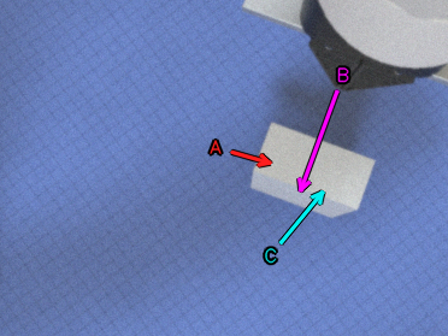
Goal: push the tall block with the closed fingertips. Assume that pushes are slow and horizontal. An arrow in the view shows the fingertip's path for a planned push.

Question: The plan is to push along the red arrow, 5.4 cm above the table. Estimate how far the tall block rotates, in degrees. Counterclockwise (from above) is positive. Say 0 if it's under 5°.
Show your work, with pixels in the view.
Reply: The push goes from (232, 152) to (269, 162).
In the view, it goes mostly right.
The center of mass is at (305, 175).
The push's line passes through the center of mass.
Pushing right, through the center of mass, slides it with almost no turn.
Answer: 0
